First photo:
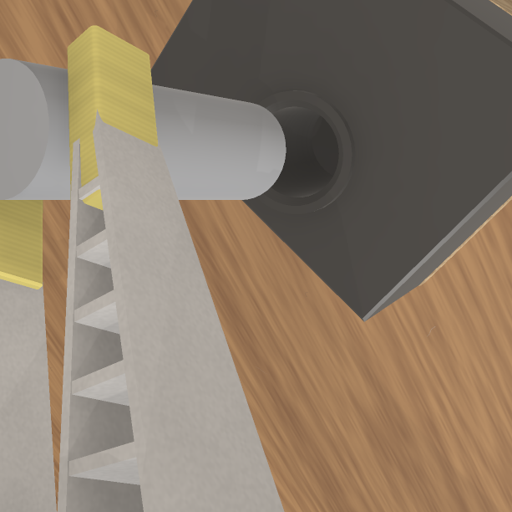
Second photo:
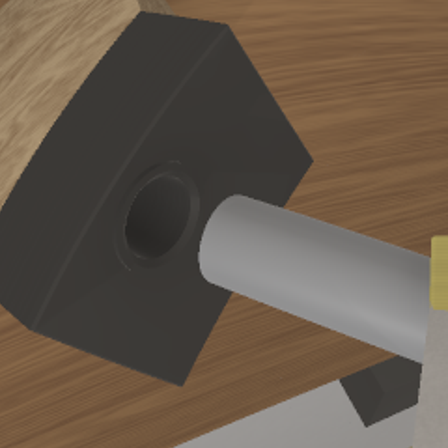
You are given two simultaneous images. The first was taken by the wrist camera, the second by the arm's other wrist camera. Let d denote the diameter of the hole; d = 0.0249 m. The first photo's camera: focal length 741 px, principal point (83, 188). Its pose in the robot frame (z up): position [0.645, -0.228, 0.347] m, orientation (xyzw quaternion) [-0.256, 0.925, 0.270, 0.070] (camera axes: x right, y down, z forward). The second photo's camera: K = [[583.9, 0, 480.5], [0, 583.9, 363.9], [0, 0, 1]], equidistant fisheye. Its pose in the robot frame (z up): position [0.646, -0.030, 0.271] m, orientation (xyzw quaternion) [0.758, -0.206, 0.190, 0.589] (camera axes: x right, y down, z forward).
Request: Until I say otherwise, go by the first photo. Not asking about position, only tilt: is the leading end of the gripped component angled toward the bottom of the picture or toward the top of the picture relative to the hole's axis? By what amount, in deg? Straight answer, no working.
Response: Down, 8°

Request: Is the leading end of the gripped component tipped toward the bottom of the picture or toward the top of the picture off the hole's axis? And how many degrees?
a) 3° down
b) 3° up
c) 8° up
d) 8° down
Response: d

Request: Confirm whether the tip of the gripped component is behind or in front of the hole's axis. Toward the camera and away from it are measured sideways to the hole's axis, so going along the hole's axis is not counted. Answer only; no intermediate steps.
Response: Behind

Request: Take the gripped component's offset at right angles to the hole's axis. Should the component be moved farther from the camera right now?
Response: No
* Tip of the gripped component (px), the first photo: (241, 151)
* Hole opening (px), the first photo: (291, 153)
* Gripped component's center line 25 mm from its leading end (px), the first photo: (182, 145)
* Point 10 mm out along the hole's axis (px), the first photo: (273, 157)
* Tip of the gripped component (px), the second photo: (227, 239)
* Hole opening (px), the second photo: (163, 220)
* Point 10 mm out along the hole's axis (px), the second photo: (185, 231)
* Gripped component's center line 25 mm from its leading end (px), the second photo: (307, 267)
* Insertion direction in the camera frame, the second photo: [-0.89, -0.42, 0.18]
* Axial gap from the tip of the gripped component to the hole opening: 23.4 mm
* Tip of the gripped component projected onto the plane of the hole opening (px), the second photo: (171, 212)
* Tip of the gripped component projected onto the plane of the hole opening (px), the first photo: (285, 142)

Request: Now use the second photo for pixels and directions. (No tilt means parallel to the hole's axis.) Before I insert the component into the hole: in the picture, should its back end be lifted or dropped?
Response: Dropped

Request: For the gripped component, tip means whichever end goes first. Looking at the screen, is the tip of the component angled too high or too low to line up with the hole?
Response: Too low
